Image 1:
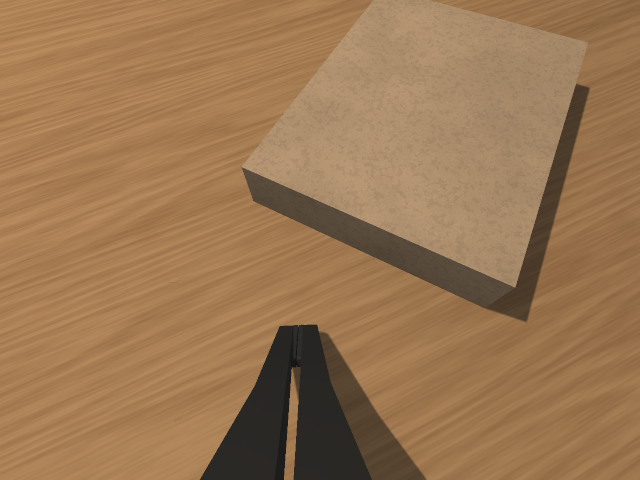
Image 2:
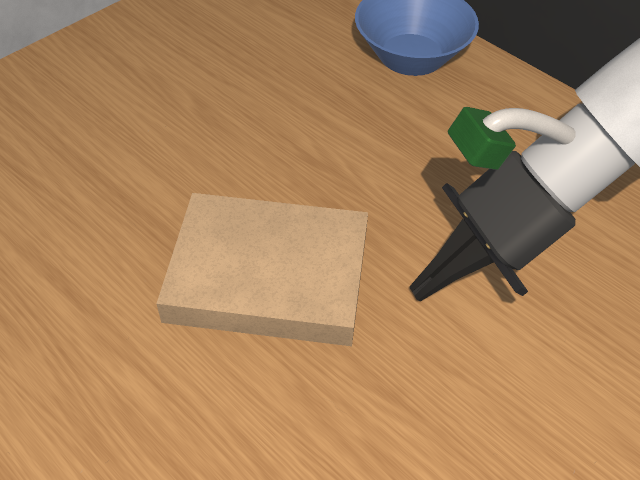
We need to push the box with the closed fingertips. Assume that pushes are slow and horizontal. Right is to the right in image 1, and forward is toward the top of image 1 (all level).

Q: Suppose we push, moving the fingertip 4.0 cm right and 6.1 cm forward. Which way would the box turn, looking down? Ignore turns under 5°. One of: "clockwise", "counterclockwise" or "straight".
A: straight
